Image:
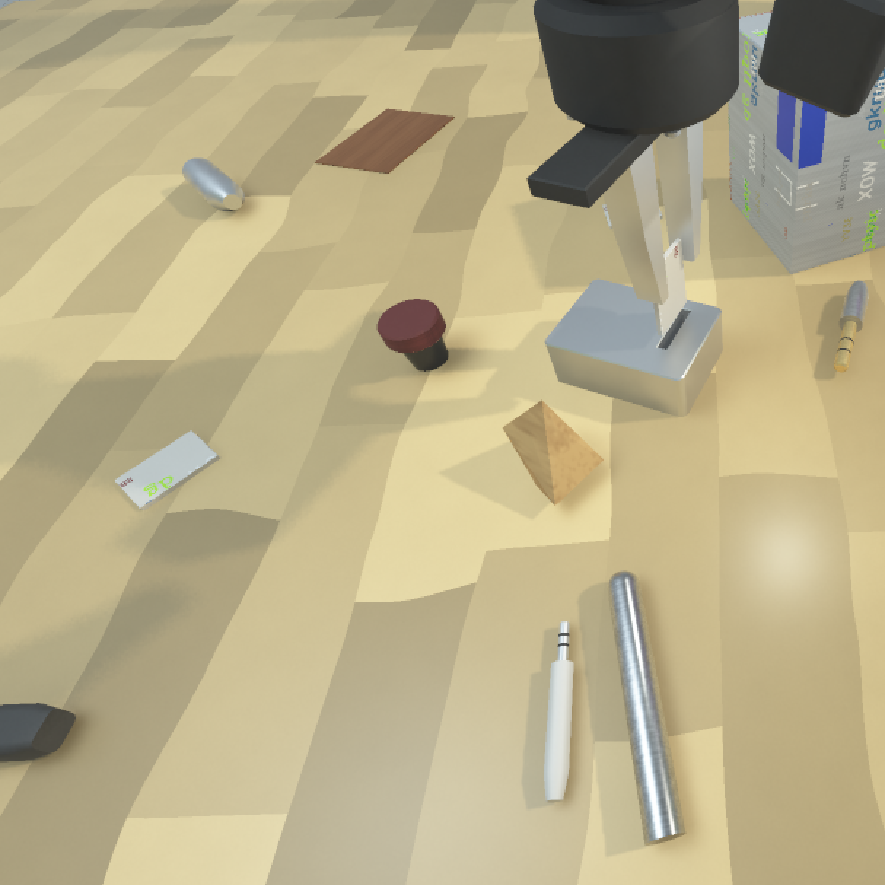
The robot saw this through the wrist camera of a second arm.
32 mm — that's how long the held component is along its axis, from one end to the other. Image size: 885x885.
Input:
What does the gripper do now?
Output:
It's lined up and straight, so push it straight in.
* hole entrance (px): (674, 328)
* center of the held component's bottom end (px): (672, 318)
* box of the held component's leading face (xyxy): [657, 301, 686, 336]
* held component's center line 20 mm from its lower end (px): (668, 280)
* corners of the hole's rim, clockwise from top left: (681, 308), (690, 310), (666, 349), (657, 346)
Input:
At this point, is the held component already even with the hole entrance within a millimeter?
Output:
no
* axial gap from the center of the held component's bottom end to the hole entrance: 6 mm
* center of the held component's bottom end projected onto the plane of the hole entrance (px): (673, 328)
